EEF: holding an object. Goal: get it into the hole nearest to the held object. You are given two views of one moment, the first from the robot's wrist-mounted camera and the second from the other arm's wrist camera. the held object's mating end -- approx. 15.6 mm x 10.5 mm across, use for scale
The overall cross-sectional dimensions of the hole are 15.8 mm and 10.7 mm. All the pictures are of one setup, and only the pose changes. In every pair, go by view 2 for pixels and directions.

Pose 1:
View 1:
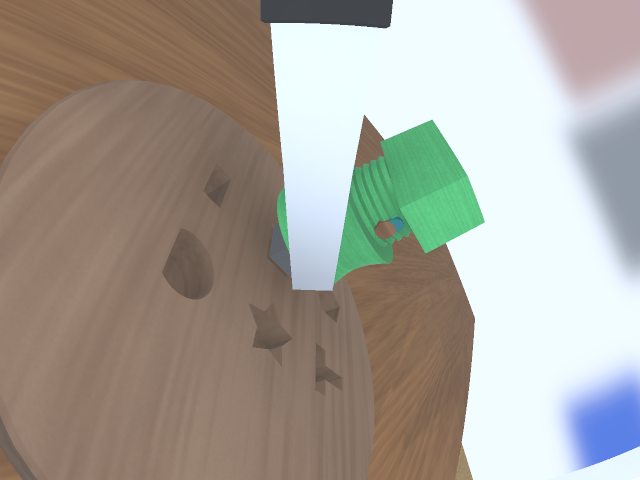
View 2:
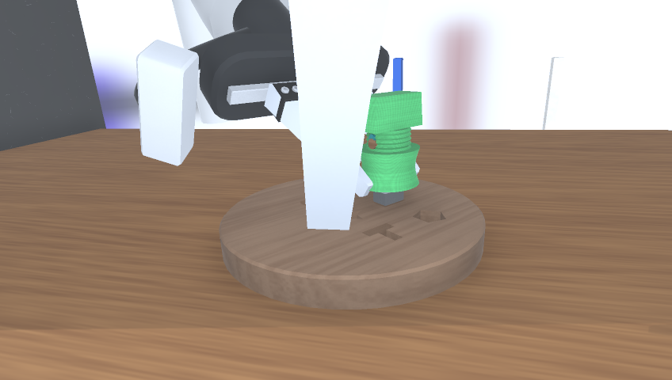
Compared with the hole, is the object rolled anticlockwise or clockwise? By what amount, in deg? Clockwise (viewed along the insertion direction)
0°
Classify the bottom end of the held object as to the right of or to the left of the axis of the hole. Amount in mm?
0 mm
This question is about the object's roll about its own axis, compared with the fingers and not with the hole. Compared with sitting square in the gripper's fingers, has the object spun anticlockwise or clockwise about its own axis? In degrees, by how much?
0°
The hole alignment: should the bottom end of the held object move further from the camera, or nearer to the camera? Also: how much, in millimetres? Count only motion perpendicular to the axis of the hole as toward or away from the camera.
0 mm
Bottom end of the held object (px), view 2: (388, 200)
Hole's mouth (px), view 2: (388, 201)
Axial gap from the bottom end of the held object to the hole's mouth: 0 mm

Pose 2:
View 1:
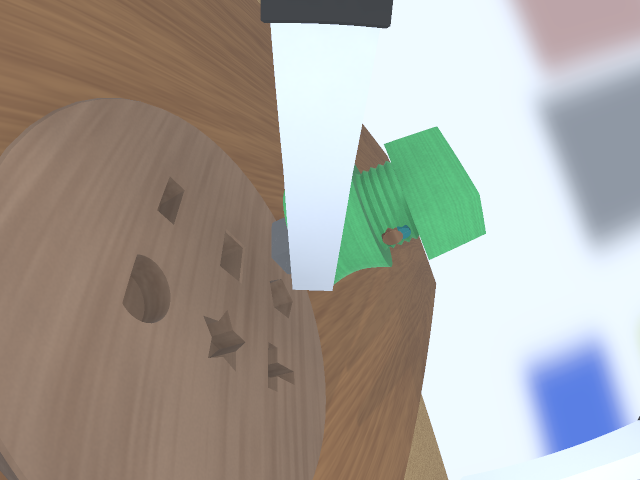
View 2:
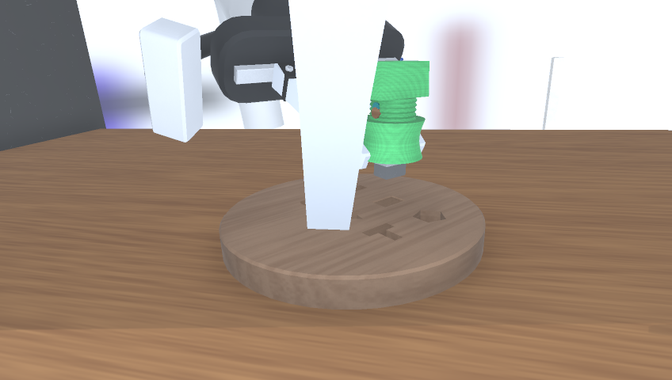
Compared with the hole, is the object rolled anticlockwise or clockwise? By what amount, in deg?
0°
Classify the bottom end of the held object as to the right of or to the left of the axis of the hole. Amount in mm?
1 mm right
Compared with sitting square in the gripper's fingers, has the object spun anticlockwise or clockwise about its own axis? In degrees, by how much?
7° anticlockwise
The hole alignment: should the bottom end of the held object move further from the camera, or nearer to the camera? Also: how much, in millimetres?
4 mm further
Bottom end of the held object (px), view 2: (389, 175)
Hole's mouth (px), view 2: (388, 201)
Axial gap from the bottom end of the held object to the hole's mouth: 18 mm

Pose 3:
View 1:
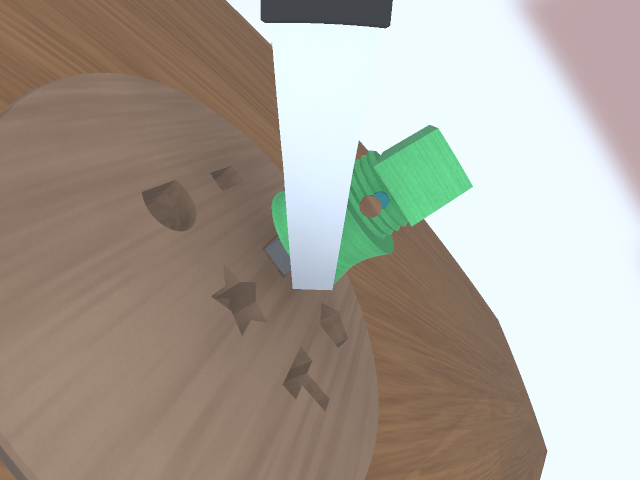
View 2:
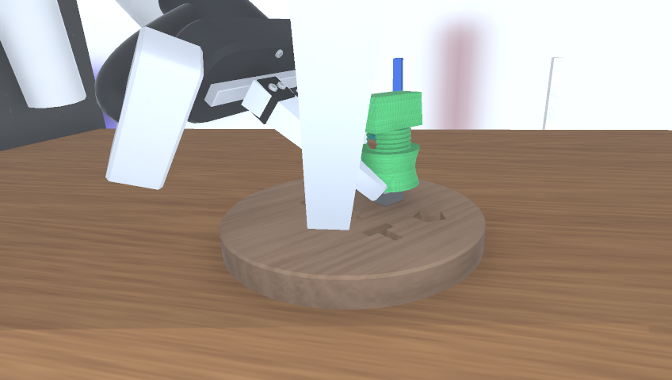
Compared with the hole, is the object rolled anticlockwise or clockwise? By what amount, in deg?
0°
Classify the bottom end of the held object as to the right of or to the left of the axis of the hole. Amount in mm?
0 mm
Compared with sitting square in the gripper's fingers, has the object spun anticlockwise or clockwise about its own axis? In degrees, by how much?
25° clockwise
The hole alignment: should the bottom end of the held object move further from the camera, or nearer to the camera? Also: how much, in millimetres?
0 mm
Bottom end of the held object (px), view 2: (388, 200)
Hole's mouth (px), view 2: (388, 201)
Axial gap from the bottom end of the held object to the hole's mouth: 0 mm

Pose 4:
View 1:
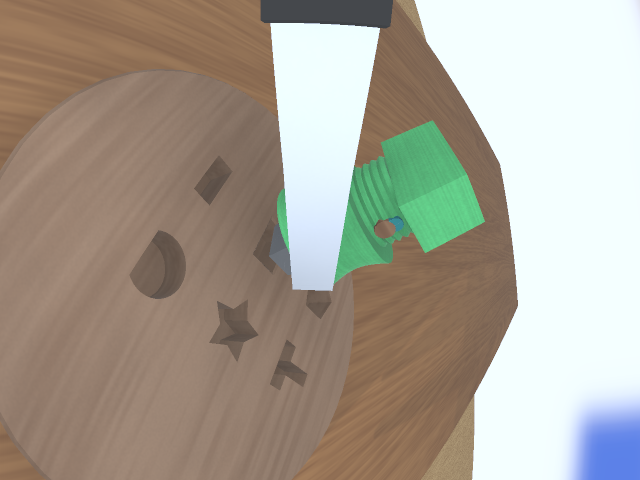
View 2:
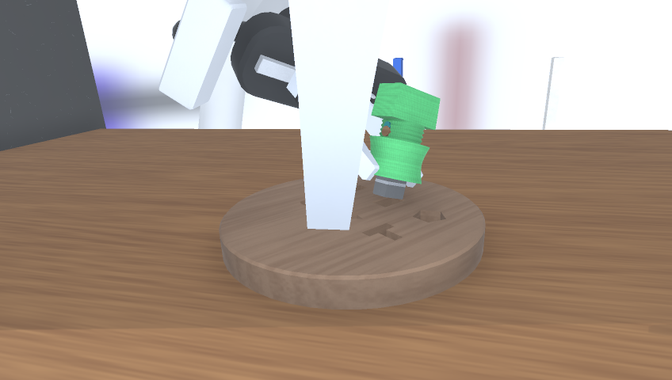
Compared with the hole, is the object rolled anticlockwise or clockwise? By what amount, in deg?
1° clockwise
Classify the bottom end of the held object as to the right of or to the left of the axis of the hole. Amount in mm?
0 mm
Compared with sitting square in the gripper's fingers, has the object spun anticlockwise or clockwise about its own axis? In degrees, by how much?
1° clockwise
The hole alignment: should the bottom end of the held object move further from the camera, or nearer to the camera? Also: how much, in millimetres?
2 mm further
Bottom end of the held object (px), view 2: (387, 196)
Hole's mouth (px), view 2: (388, 201)
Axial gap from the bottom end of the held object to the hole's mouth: 4 mm

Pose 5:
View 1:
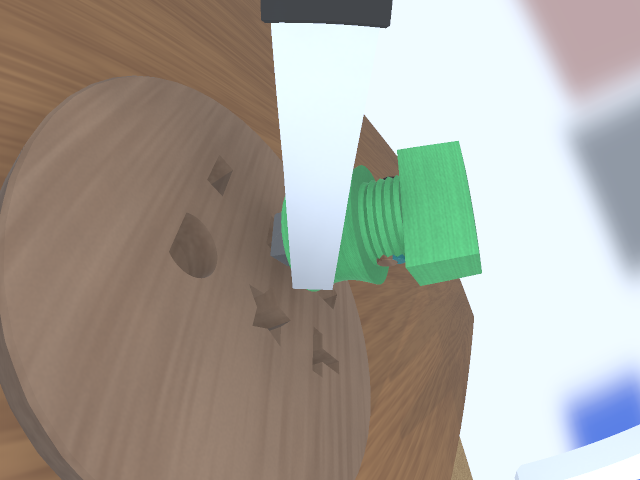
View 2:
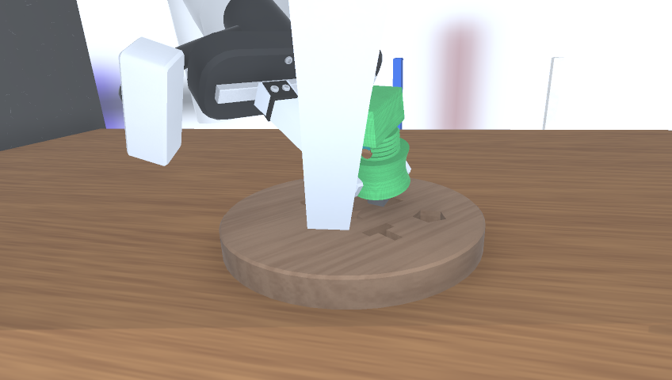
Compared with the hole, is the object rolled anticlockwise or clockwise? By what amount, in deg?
21° anticlockwise
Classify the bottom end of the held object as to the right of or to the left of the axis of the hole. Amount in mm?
4 mm left
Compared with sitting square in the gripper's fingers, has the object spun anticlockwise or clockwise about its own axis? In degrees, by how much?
22° anticlockwise
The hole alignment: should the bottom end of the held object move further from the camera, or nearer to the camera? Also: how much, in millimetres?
2 mm further
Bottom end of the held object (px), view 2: (381, 198)
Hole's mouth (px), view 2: (388, 201)
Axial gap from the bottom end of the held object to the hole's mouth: 2 mm

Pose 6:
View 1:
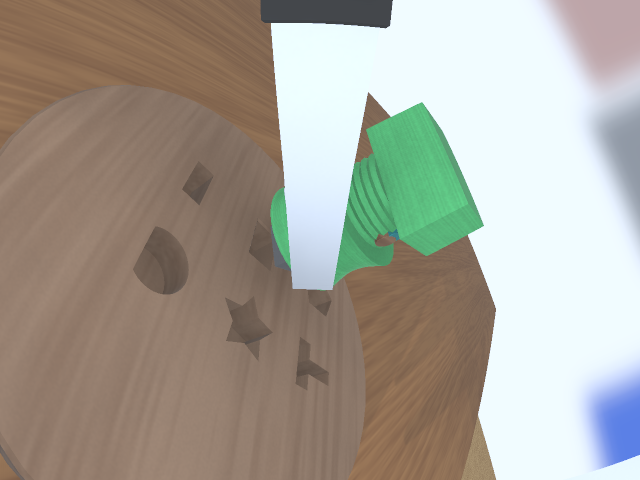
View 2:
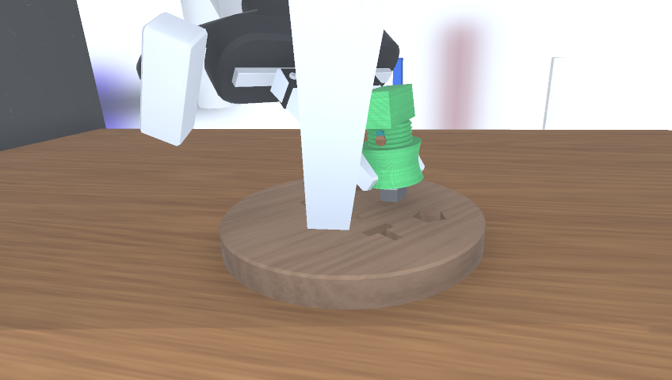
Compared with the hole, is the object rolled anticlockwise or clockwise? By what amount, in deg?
23° anticlockwise
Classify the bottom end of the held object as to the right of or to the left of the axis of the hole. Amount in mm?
3 mm right
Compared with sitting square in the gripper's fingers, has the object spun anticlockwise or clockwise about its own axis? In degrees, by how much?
23° anticlockwise
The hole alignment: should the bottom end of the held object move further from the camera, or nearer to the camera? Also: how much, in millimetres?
4 mm further
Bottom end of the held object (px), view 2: (394, 197)
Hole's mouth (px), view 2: (388, 201)
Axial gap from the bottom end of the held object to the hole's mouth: 4 mm
